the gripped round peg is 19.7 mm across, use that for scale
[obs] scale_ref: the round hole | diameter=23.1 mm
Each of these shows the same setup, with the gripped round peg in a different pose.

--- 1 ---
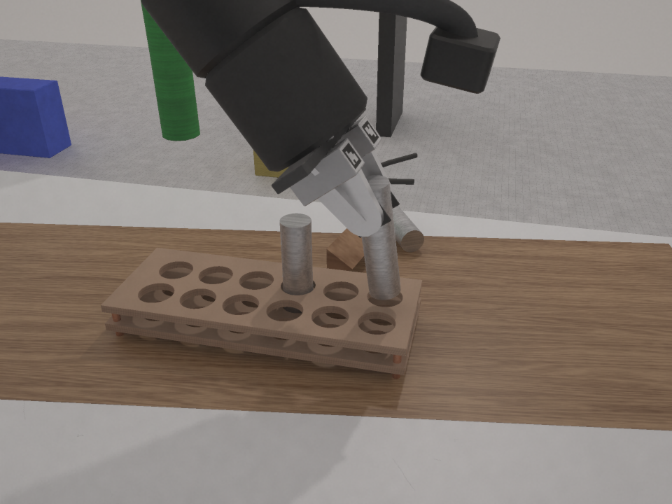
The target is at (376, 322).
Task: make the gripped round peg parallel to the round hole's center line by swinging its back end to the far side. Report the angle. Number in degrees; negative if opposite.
2
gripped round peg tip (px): (385, 290)
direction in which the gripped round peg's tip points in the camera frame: [0.13, 0.85, 0.52]

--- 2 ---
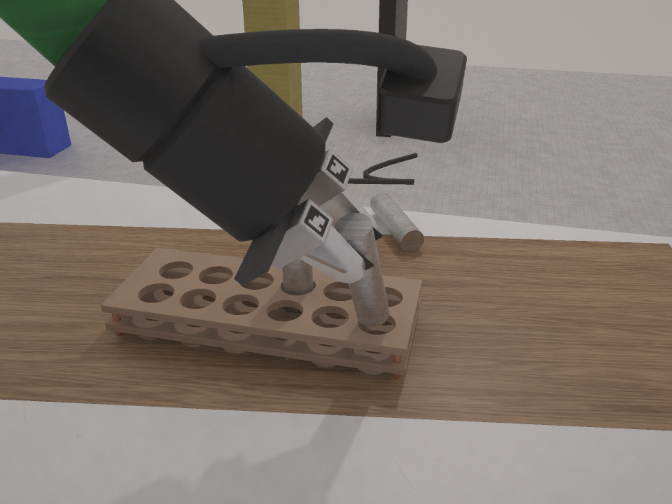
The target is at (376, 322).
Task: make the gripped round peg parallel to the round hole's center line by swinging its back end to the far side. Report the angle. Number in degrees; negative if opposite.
17
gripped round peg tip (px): (373, 313)
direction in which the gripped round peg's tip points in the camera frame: [0.17, 0.67, 0.72]

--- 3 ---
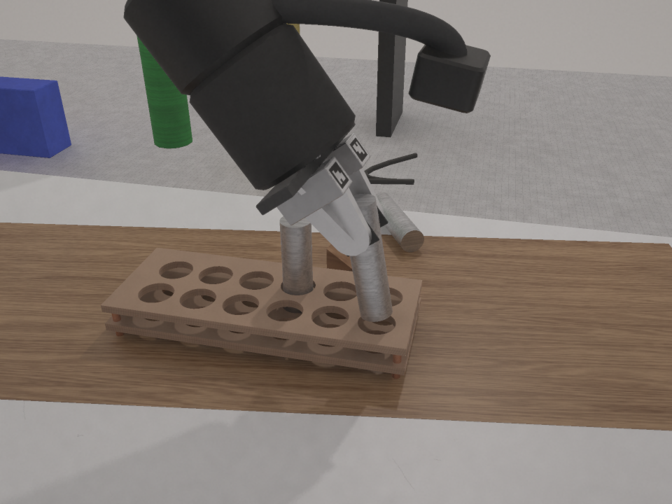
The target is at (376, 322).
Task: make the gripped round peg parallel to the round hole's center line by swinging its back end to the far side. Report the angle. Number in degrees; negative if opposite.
-2
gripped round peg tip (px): (376, 312)
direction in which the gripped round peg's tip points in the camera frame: [0.16, 0.87, 0.46]

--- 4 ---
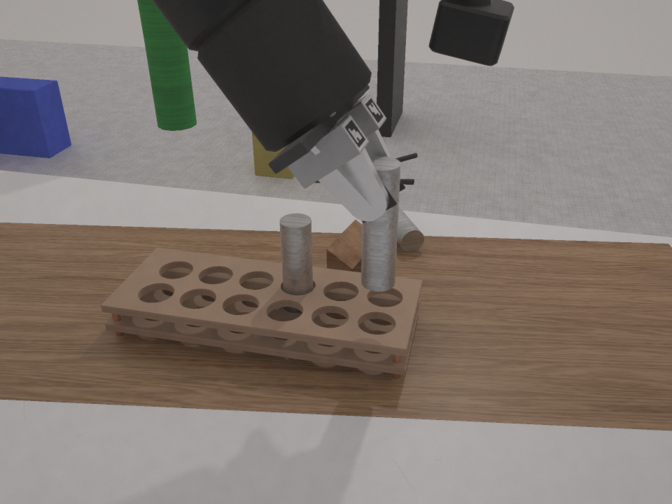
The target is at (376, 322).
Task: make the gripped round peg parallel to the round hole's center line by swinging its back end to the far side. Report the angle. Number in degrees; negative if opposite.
0
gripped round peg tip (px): (378, 282)
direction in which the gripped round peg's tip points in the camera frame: [0.00, 0.87, 0.50]

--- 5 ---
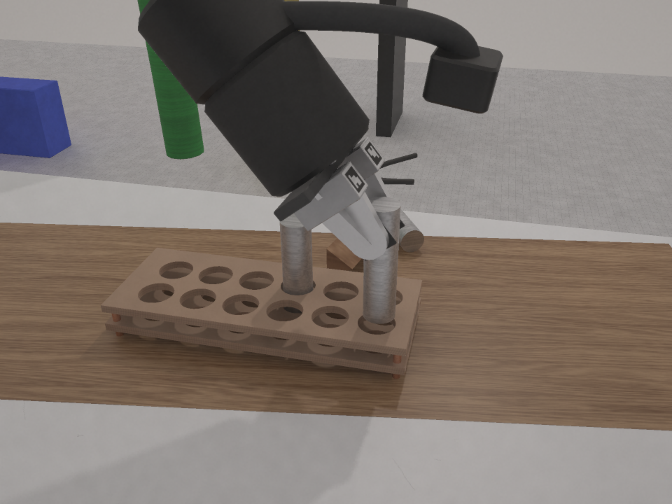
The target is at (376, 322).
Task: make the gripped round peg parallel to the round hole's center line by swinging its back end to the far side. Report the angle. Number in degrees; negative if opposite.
0
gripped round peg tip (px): (378, 314)
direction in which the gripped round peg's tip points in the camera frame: [0.00, 0.87, 0.50]
